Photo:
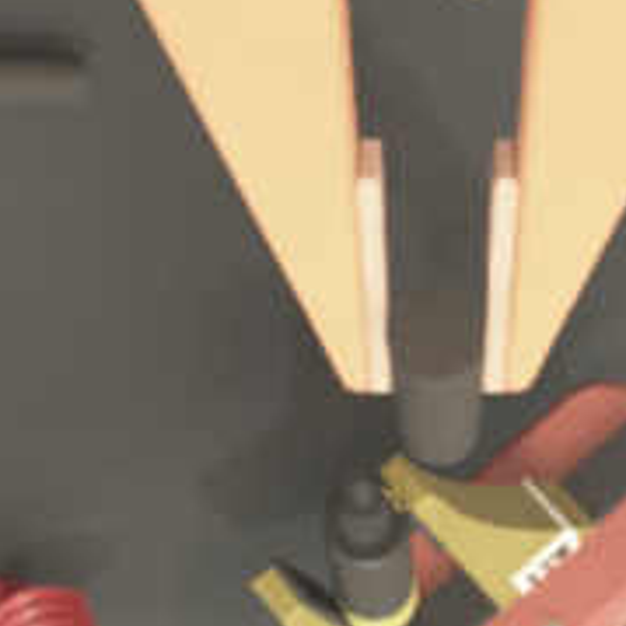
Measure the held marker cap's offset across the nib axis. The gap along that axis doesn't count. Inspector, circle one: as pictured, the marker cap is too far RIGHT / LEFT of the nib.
Right
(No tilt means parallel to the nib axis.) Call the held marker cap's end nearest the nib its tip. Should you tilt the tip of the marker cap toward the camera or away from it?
toward
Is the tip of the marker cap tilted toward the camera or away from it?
away
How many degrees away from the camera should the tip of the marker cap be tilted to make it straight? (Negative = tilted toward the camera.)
-11°
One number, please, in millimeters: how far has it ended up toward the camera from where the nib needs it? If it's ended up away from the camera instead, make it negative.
-2.6 mm
